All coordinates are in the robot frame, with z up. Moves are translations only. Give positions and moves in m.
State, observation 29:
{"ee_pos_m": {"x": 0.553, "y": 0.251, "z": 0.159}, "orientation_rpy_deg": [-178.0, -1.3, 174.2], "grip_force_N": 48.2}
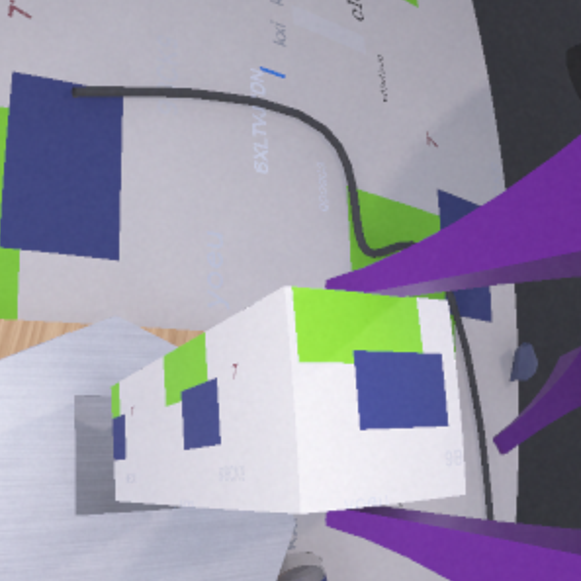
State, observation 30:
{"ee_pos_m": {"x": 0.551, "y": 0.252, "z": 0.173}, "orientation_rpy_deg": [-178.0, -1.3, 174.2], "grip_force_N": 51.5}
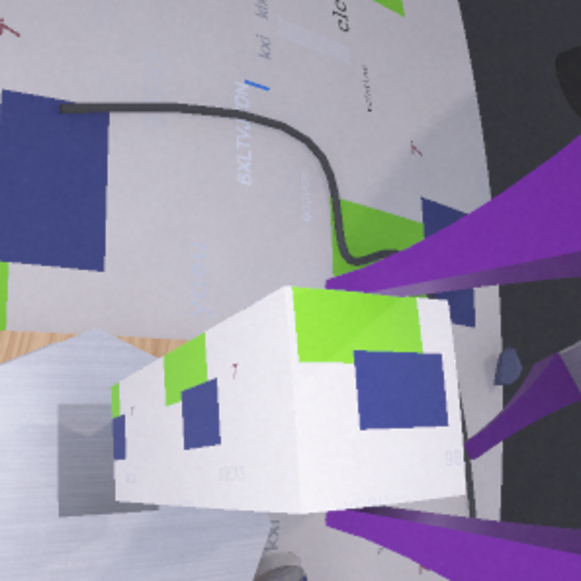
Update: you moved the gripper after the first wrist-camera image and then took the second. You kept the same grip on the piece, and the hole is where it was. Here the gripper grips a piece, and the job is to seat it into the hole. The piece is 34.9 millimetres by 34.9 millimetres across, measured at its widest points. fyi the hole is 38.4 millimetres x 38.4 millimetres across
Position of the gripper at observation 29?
{"x": 0.553, "y": 0.251, "z": 0.159}
